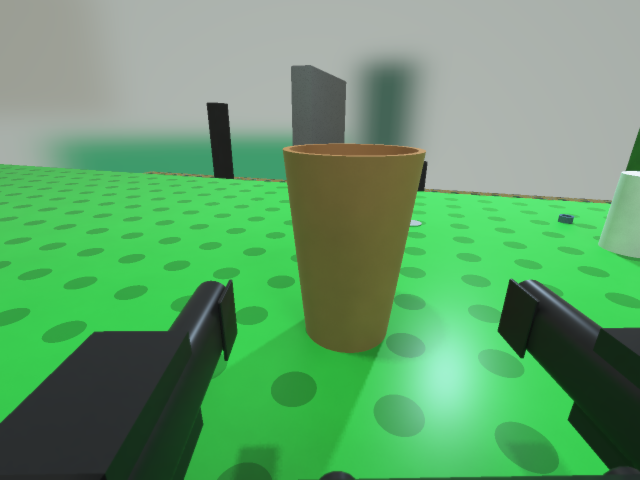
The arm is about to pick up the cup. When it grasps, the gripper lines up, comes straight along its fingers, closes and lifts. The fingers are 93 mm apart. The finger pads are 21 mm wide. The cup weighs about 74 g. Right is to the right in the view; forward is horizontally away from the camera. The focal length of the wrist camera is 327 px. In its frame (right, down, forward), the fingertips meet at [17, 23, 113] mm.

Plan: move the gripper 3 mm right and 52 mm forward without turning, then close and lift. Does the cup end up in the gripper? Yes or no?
No
